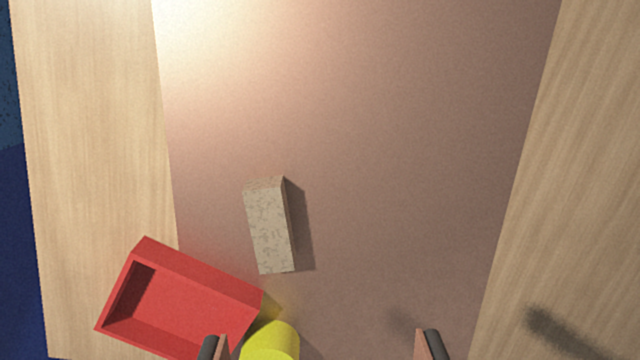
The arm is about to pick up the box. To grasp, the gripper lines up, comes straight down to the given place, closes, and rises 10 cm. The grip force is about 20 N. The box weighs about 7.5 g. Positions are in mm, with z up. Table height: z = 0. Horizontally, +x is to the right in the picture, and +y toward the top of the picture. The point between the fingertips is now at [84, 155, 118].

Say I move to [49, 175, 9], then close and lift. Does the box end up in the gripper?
Yes.

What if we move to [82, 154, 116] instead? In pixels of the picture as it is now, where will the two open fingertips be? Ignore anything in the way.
[225, 346] and [407, 341]

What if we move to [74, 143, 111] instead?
[211, 357] and [383, 352]

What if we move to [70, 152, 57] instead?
[229, 265] and [361, 261]
